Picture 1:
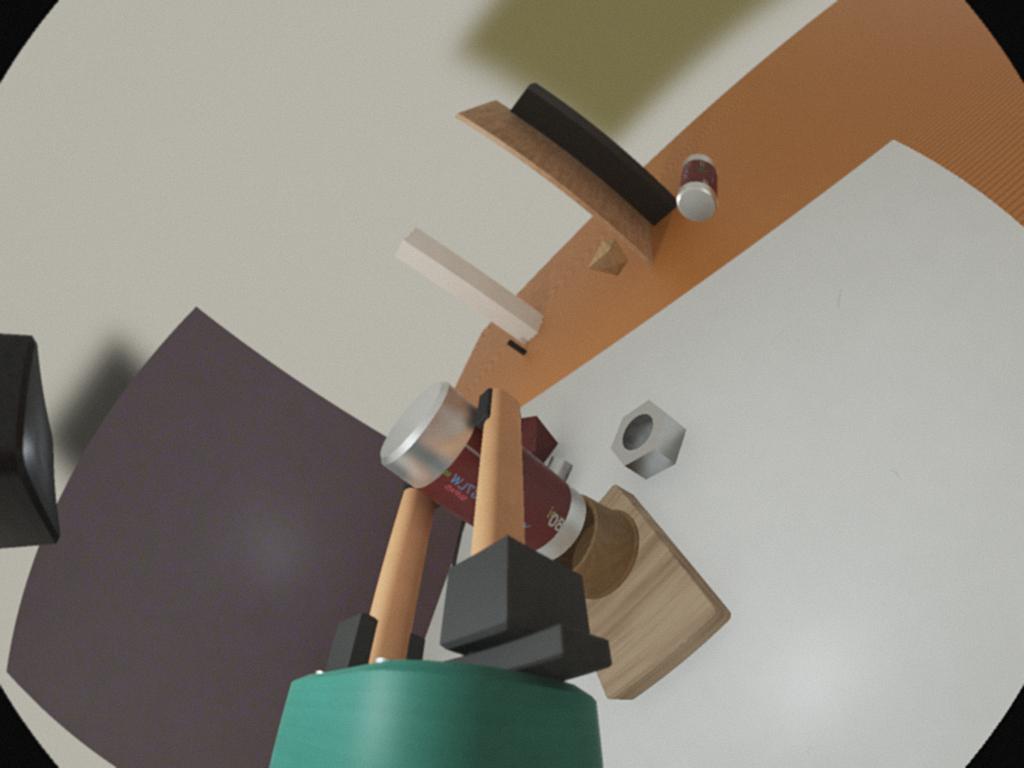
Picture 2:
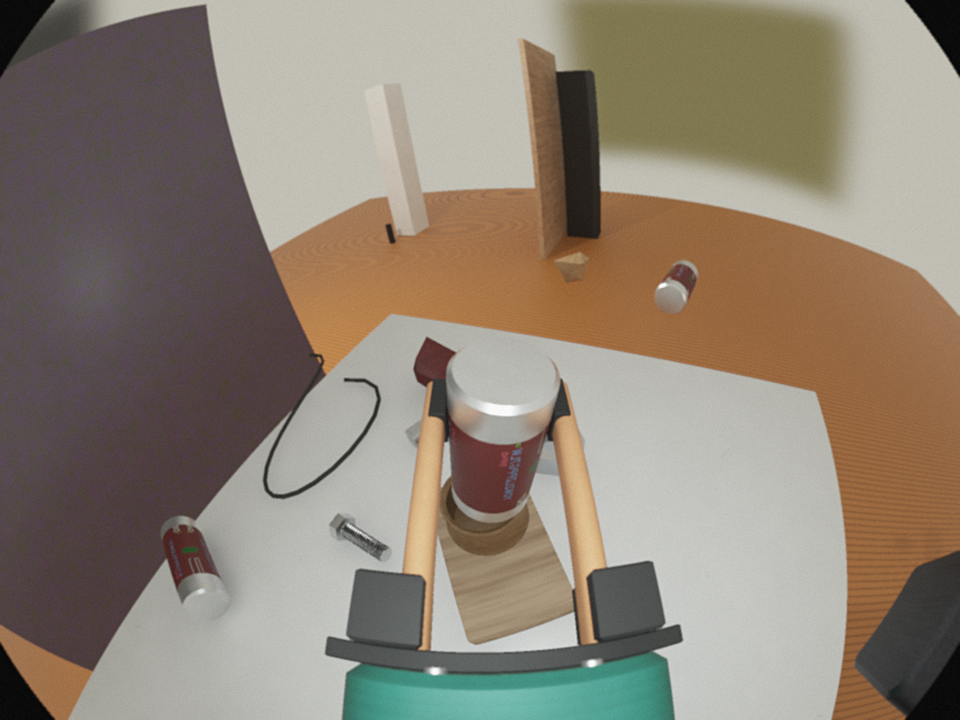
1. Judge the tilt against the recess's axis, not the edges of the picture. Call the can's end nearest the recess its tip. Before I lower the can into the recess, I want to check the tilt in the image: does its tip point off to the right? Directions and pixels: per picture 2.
No

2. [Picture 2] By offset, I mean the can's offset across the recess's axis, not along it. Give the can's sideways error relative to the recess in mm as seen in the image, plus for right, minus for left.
+5.6 mm

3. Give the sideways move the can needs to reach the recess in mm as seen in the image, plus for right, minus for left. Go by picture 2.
-5.6 mm

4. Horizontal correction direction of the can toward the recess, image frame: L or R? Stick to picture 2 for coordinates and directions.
L

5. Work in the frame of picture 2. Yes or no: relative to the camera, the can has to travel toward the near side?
No

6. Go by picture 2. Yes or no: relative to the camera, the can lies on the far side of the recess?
No
